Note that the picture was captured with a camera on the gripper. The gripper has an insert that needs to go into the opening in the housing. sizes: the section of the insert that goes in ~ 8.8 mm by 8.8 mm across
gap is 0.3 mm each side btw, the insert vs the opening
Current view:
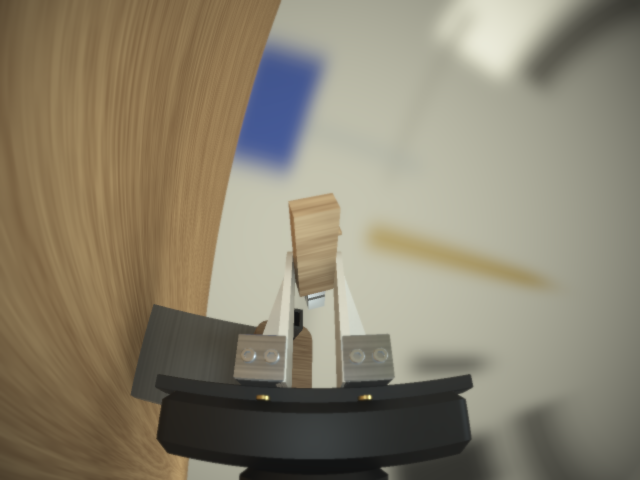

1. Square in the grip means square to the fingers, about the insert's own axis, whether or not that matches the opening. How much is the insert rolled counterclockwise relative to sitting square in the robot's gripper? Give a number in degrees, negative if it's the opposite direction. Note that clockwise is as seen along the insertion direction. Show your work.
Across its leading end, its midline runs from x=306, y=303 to x=321, y=299
Square in the fingers, that would run from x=306, y=301 to x=321, y=301
So it's rolled about 16° counterclockwise
Answer: 16

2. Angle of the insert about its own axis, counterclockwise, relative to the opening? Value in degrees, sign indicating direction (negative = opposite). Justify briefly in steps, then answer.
Across its leading end, its midline runs from x=306, y=303 to x=321, y=299
Matched to the opening, that would run from x=306, y=301 to x=321, y=301
So it's rolled about 16° counterclockwise
Answer: 16

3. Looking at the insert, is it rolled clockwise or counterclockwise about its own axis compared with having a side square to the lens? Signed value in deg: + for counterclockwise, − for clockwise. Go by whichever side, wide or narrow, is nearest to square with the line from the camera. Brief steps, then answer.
Across its leading end, its midline runs from x=306, y=303 to x=321, y=299
Square to the camera, that would run from x=306, y=301 to x=321, y=301
So it's rolled about 16° counterclockwise
Answer: 16

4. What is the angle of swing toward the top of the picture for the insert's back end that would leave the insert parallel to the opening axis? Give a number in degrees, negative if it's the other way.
-1

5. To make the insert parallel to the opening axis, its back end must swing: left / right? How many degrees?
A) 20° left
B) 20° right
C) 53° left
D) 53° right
B

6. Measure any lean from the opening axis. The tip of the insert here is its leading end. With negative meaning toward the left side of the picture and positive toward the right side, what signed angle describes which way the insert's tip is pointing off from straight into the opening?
+20°

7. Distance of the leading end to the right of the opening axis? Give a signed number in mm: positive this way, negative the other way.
5.2

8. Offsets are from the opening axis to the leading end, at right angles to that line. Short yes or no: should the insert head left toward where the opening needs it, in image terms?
Yes
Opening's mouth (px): x=292, y=317
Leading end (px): x=314, y=301
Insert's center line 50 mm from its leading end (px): x=314, y=241
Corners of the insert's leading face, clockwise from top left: x=304, y=296, x=319, y=293, x=323, y=306, x=308, y=309
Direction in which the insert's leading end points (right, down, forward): [0.01, 0.67, 0.75]
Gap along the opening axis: 24.6 mm
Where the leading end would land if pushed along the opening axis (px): x=300, y=319
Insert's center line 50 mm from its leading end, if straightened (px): x=355, y=246
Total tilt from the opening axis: 20°
